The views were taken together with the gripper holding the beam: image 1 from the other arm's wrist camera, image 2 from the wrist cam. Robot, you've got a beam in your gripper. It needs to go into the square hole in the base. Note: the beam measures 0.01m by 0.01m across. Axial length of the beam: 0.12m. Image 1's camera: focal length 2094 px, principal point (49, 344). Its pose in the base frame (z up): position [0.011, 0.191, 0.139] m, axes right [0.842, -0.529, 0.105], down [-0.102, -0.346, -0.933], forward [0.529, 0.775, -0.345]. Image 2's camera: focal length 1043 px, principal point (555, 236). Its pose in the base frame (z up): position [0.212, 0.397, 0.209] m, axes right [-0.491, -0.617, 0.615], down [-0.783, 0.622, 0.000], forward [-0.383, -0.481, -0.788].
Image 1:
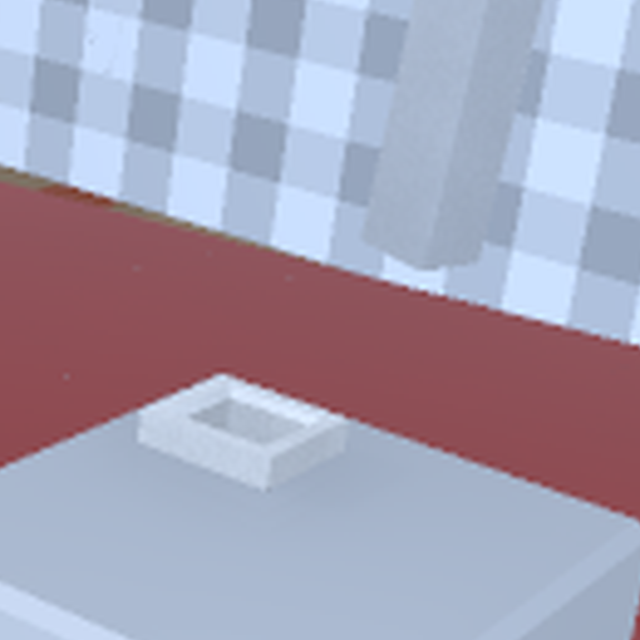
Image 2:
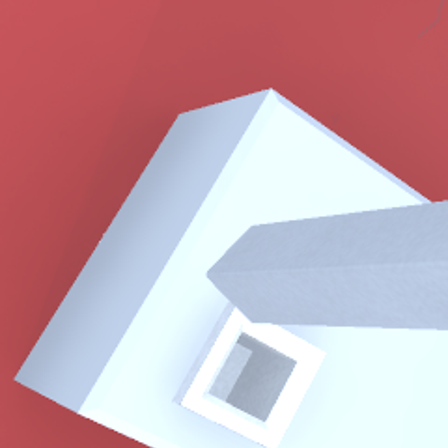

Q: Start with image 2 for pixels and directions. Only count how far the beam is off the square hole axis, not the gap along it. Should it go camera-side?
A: No.

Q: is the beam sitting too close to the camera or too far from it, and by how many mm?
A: too close to the camera, 11.8 mm

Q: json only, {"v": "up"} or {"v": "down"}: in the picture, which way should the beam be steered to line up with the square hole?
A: {"v": "down"}

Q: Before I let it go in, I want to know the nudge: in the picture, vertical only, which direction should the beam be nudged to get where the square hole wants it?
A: Down

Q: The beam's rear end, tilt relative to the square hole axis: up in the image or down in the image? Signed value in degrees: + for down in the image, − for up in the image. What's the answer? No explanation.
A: -3

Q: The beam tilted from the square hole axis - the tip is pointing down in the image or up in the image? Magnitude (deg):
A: Down, 3°

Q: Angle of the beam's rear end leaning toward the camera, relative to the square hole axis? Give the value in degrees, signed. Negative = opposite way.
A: -3

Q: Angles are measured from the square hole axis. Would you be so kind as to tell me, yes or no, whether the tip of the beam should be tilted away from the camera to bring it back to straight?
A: Yes

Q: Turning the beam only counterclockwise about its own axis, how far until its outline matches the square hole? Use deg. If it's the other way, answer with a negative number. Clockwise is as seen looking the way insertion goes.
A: 15

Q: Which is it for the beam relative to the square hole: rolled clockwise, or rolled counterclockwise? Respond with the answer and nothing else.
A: Clockwise

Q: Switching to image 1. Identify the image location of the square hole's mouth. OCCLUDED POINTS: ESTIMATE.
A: (246, 414)

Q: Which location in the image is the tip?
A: (419, 250)

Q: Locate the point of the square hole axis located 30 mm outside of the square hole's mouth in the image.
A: (284, 160)

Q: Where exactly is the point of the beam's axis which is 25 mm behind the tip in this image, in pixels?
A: (469, 38)

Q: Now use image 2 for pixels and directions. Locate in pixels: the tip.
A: (254, 274)

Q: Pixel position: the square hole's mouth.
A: (256, 377)

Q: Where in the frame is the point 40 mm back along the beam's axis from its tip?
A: (417, 266)

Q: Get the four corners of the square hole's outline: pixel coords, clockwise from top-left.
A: (244, 331), (300, 362), (268, 423), (210, 394)

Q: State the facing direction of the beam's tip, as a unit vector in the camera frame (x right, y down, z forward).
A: [-0.66, 0.05, 0.75]

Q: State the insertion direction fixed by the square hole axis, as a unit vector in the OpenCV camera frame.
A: [-0.62, 0.00, 0.79]

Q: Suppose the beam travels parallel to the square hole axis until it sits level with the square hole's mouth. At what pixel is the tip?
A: (204, 270)

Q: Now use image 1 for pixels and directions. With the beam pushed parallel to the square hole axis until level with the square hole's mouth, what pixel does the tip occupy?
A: (392, 408)
